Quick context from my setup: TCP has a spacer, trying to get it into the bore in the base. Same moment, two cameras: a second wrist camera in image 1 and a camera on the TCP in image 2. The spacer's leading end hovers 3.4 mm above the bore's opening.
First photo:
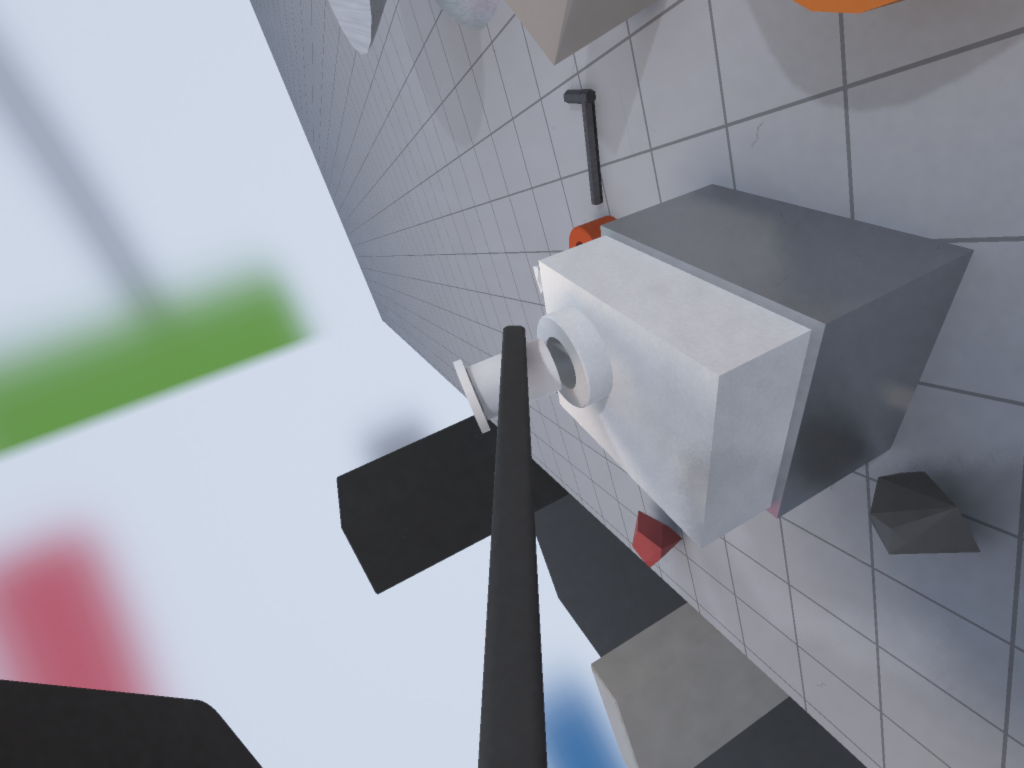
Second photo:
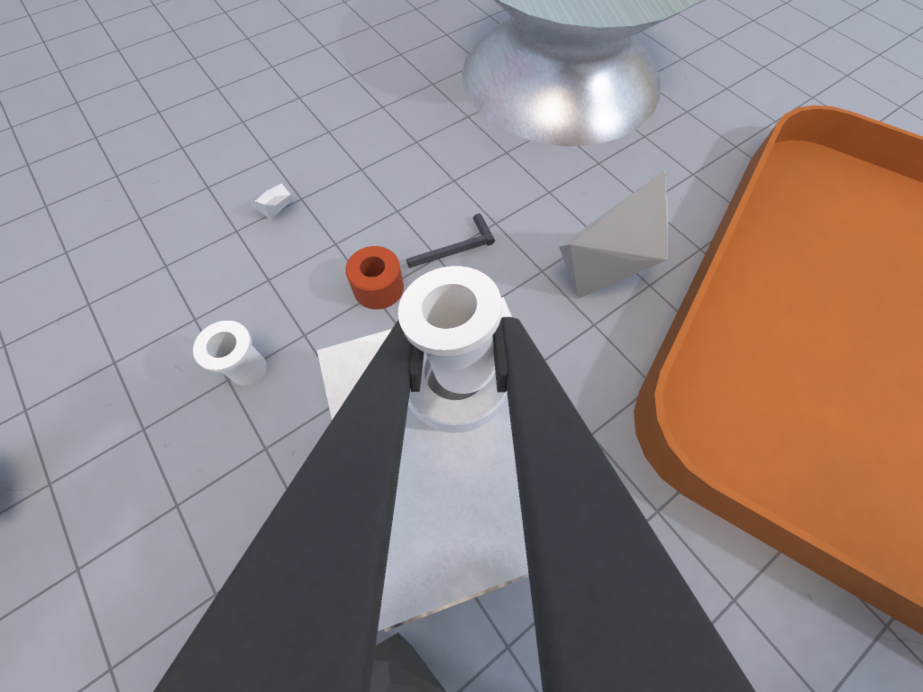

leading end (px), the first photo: (549, 363)
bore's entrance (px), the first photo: (560, 363)
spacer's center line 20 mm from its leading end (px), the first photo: (472, 395)
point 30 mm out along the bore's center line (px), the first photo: (449, 412)
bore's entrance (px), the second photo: (455, 370)
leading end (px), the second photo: (464, 365)
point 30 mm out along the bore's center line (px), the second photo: (454, 299)
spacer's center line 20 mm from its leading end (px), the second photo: (450, 309)
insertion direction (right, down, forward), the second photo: [-0.01, 0.43, 0.90]
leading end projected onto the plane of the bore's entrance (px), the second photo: (464, 371)
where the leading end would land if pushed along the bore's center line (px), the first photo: (561, 358)

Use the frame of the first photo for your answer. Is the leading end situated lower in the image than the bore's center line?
no

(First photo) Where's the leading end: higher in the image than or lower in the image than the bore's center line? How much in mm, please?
higher, 0.9 mm

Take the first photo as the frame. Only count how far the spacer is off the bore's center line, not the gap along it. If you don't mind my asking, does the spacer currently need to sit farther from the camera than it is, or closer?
farther

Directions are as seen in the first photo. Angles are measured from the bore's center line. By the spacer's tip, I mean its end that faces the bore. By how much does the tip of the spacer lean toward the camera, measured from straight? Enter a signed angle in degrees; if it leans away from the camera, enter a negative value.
10.7°

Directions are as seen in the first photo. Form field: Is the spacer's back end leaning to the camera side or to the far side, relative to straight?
The back end leans 10.7° to the far side.
